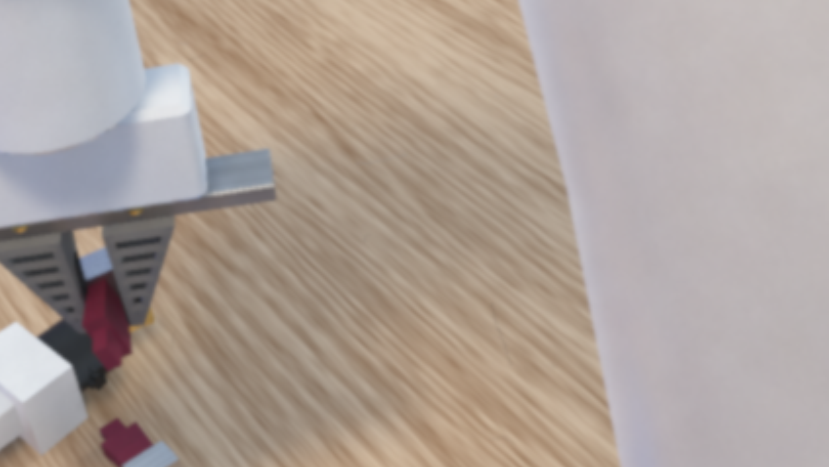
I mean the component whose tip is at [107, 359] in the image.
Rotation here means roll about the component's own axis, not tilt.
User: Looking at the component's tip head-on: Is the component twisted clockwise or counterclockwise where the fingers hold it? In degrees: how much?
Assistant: counterclockwise, 18.1°
